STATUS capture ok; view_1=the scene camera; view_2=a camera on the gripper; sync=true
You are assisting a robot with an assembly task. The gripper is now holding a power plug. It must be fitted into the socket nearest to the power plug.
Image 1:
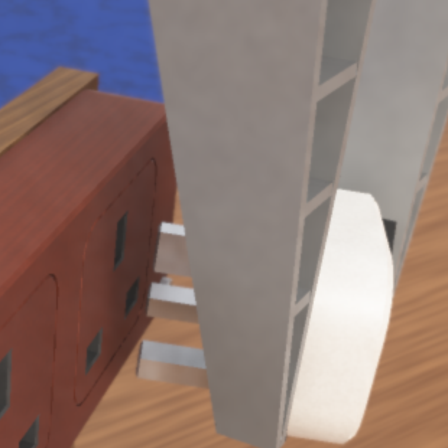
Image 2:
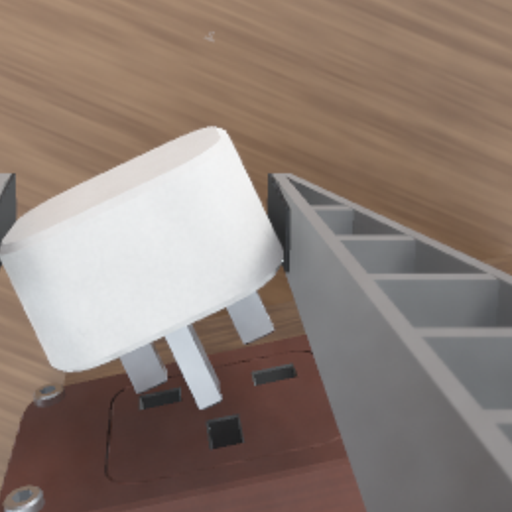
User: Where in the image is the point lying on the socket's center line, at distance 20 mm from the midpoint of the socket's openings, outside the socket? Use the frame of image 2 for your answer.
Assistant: (197, 303)
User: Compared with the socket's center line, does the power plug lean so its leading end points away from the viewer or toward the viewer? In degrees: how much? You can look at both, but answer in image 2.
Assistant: 4 degrees toward
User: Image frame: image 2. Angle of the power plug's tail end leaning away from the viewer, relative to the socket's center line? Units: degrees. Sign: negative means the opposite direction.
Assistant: +4
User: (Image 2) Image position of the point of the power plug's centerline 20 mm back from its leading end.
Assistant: (160, 279)
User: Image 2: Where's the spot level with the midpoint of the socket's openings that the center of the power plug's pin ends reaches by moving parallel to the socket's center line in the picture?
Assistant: (215, 411)
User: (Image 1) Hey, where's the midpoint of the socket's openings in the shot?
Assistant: (117, 277)
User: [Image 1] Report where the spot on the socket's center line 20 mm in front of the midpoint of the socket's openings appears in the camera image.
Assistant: (223, 301)
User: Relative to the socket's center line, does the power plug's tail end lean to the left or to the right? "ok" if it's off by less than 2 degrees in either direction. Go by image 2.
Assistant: left
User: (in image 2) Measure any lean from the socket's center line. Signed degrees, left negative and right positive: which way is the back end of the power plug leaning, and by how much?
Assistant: -13°
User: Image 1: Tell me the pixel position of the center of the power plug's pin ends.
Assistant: (149, 282)
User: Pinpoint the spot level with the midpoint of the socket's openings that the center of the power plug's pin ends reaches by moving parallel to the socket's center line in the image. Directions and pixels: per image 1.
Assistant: (119, 276)
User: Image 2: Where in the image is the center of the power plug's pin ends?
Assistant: (208, 380)
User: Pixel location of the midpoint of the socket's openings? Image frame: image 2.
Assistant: (221, 410)
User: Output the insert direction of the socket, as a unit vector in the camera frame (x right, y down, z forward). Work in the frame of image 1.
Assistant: [-0.96, -0.21, 0.21]
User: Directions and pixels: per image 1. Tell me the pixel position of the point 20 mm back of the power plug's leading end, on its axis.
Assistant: (258, 299)
